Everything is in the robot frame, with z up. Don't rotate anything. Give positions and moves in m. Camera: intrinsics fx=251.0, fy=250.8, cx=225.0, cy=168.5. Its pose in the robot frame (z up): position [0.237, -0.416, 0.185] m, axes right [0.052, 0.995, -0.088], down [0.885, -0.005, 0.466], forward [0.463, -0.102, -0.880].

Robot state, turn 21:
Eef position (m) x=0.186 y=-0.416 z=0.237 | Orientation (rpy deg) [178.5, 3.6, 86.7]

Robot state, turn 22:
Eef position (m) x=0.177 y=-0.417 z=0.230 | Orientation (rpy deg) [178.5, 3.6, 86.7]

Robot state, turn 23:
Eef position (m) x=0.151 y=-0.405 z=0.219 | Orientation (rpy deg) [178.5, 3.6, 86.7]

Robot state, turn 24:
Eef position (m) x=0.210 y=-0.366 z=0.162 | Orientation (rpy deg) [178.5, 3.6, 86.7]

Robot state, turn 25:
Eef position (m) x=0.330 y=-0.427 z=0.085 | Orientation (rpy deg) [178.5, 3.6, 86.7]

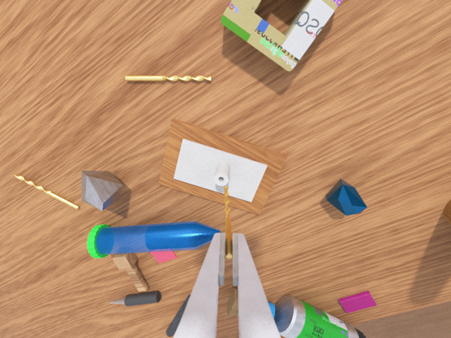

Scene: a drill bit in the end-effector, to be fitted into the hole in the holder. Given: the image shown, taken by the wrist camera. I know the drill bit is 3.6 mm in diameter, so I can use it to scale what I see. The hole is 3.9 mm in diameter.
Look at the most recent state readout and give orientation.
[178.5, 3.6, 86.7]

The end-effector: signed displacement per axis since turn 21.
x=0.144 y=-0.011 z=-0.152

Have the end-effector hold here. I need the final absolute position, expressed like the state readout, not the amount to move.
x=0.330 y=-0.427 z=0.085
